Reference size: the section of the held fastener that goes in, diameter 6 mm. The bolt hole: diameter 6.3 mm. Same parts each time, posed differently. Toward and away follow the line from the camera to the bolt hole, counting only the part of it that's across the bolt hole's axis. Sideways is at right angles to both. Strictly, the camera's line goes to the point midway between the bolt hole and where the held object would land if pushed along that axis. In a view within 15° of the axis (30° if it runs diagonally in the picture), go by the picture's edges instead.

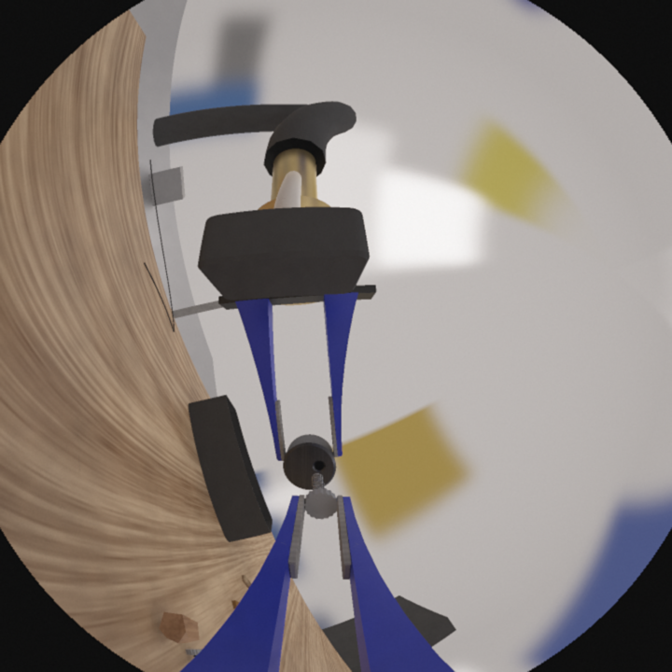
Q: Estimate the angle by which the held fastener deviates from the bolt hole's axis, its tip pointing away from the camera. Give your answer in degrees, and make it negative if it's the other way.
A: -2
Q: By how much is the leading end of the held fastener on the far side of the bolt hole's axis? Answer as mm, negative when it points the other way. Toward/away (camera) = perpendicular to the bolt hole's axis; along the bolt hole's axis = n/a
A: -0.1
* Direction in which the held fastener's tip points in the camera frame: [-0.13, 0.14, 0.98]

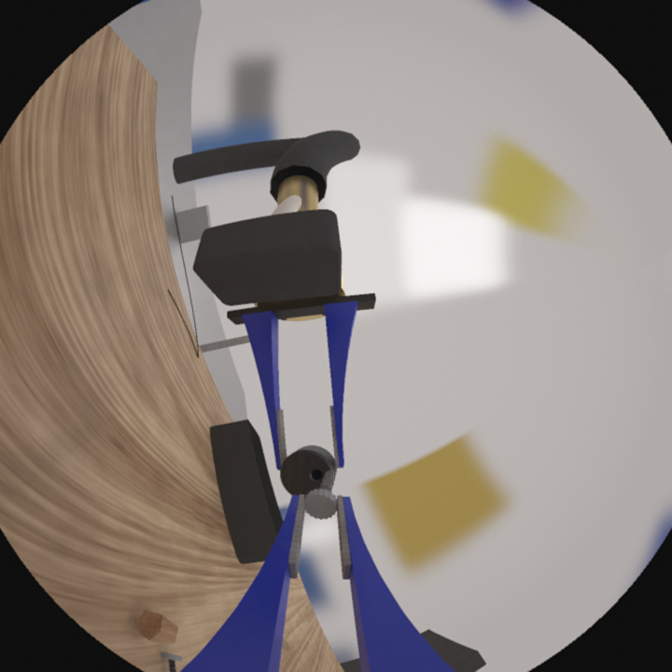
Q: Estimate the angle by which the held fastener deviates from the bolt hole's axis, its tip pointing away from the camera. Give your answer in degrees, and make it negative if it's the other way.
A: -15
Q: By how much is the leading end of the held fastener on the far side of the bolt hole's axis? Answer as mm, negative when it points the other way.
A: -6.3
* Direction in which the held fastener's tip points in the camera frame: [0.12, 0.07, 0.99]

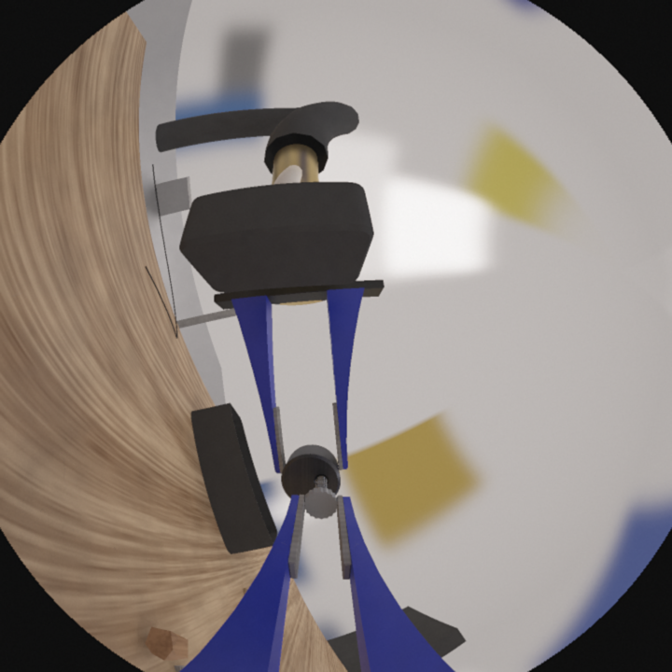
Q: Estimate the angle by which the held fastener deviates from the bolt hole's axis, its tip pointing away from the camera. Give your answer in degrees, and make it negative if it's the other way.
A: 0
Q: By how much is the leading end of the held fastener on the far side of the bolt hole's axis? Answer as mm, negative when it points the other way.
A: 0.0
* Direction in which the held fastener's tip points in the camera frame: [-0.05, 0.22, 0.97]

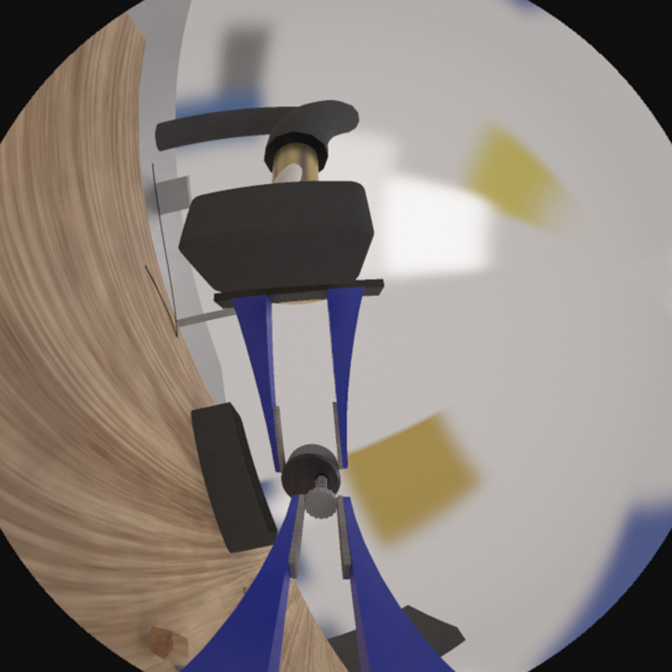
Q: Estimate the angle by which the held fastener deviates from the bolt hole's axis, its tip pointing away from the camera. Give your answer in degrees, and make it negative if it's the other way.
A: 0
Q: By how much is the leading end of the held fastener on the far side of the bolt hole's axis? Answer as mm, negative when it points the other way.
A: 0.0
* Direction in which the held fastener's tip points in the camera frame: [-0.05, 0.21, 0.98]

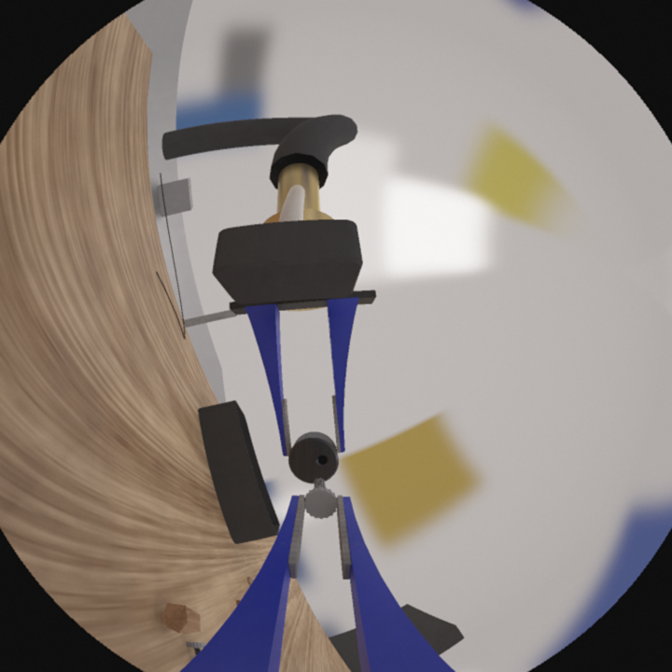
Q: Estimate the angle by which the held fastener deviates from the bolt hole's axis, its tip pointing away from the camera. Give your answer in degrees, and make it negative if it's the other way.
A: 3
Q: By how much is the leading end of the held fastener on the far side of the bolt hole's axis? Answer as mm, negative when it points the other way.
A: 5.3
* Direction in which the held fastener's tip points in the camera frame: [-0.09, 0.27, 0.96]

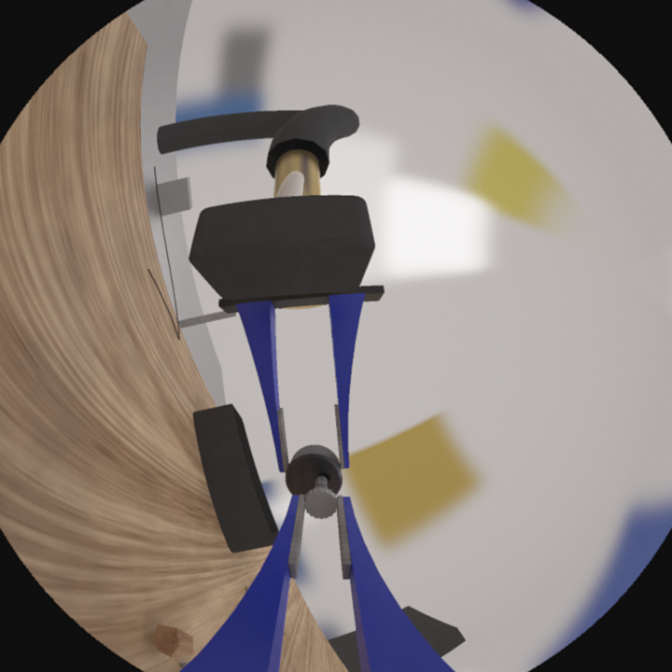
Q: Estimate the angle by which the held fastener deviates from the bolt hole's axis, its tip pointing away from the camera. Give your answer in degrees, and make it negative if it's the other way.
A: 0
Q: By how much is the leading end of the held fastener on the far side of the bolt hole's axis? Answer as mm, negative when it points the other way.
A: -1.2
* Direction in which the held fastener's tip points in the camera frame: [-0.05, 0.22, 0.97]

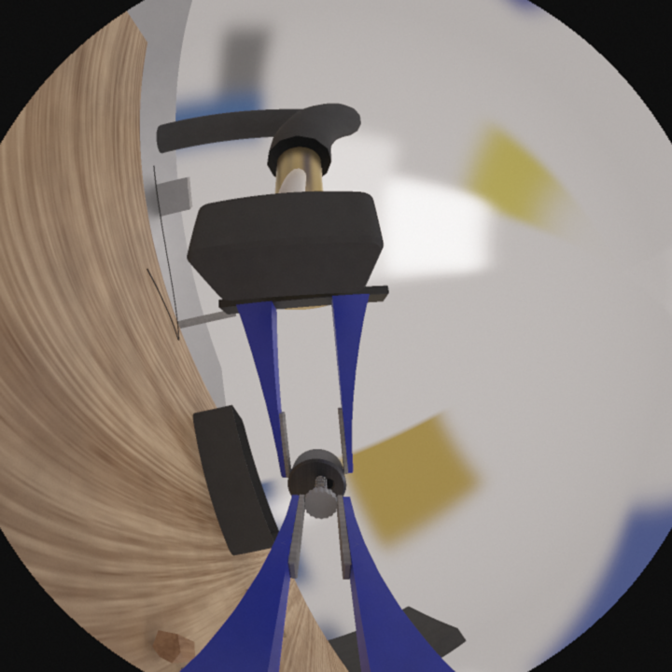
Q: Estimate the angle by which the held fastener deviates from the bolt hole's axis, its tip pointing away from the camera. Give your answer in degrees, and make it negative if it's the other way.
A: 0
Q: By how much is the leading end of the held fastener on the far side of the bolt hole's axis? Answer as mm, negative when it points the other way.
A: -3.3
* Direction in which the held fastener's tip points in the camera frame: [-0.05, 0.22, 0.97]

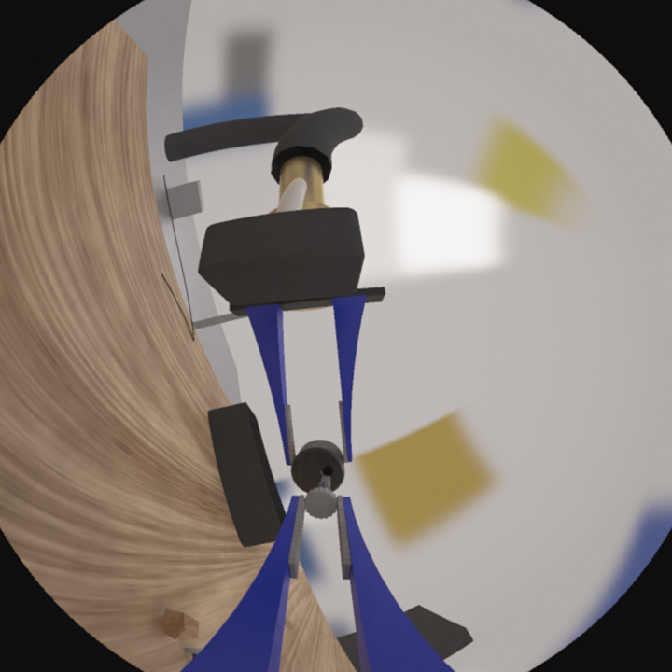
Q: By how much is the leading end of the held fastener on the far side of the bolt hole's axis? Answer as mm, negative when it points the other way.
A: 0.0
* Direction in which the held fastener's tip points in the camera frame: [0.04, 0.22, 0.98]
